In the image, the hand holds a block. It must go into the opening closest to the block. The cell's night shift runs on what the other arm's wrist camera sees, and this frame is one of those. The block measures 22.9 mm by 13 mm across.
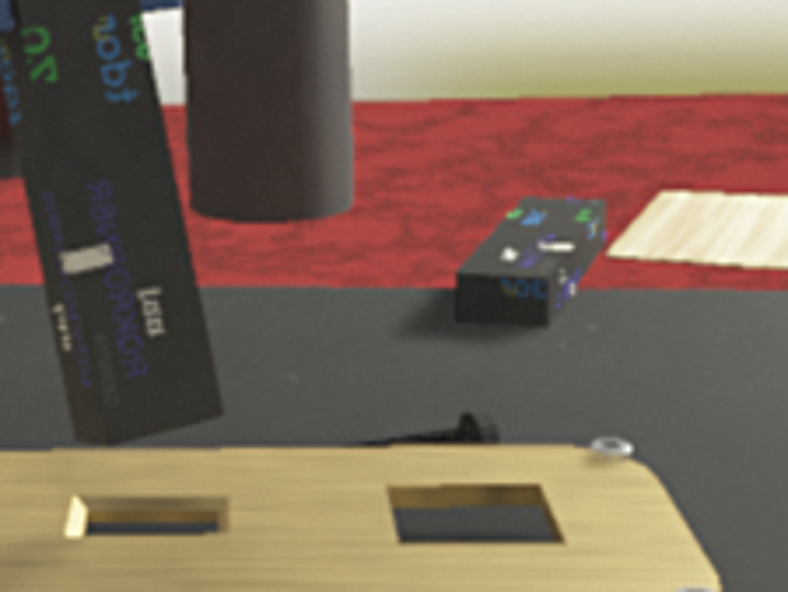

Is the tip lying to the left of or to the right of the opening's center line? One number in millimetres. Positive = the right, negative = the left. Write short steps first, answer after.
Tip at [149, 429], opening at [149, 514]
Gap along the axis ≈ 15.3 mm
Pushed straight in, it lands at [153, 512]
Its miss has a component of 4.0 px to the right
Scale that way ≈ 5.76 px/mm
Offset = 4.0 / 5.76 = 0.7 mm
Answer: 0.7
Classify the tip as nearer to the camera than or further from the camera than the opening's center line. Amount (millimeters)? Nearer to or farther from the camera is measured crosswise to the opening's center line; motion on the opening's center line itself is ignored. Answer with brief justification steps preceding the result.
Tip at [149, 429], opening at [149, 514]
Gap along the axis ≈ 15.3 mm
Pushed straight in, it lands at [153, 512]
Its miss has a component of 1.7 px further from the camera
Scale that way ≈ 2.22 px/mm
Offset = 1.7 / 2.22 = 0.8 mm
Answer: Further, 0.8 mm
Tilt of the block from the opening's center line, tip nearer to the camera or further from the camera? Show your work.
If it were straight, the block would be seen about 70° from end-on
It's seen about 81° from end-on
Its top leans 81 - 70 = 11° further from the camera, so its tip points nearer to the camera
Answer: Nearer
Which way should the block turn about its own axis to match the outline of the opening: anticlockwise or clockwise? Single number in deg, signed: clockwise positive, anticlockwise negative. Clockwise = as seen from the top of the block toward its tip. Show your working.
Across its tip, its midline runs from [93, 444] to [204, 415]
Matched to the opening, that would run from [87, 440] to [212, 418]
So it's rolled about 31° anticlockwise
Answer: 31
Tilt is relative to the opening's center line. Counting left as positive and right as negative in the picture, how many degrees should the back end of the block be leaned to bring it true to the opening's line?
-9°
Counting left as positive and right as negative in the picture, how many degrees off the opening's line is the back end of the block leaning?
9°
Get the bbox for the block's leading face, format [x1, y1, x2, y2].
[79, 413, 221, 447]
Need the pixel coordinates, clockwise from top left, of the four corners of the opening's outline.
[84, 500], [218, 499], [218, 530], [78, 530]
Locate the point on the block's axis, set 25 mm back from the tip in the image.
[121, 288]
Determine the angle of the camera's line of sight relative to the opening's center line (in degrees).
68°
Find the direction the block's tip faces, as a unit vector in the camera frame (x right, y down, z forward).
[0.20, 0.98, -0.01]
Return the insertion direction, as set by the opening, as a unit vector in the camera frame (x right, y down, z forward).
[0.07, 0.98, 0.20]
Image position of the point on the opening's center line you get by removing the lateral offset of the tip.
[145, 431]
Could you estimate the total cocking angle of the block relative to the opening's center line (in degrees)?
14°
